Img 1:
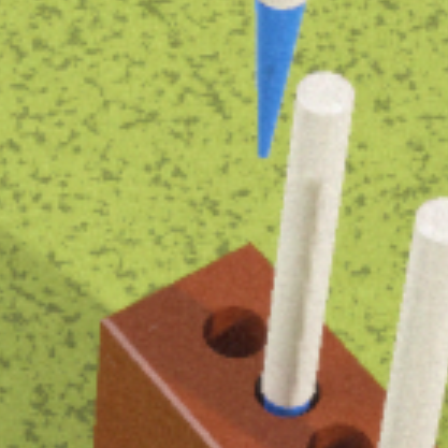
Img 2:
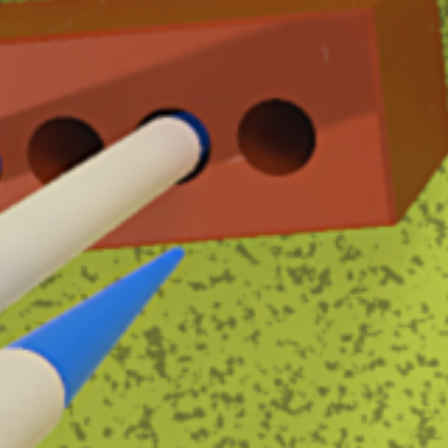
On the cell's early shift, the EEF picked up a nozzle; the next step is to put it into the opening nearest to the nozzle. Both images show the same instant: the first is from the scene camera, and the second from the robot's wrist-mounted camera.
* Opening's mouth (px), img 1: (235, 332)
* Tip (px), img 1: (263, 154)
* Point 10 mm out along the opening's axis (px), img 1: (239, 291)
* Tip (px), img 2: (177, 254)
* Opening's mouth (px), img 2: (276, 137)
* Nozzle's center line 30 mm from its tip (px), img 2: (43, 370)
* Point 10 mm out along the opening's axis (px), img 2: (252, 157)
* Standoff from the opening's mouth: 38.7 mm
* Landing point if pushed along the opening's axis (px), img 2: (288, 157)
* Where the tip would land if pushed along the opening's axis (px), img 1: (245, 320)
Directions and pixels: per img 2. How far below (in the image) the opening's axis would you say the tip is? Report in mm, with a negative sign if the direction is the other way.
2.5
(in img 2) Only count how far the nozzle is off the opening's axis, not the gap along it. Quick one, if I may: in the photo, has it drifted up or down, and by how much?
Down, 2.5 mm
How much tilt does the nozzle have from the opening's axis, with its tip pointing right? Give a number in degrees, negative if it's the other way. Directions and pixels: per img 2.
0
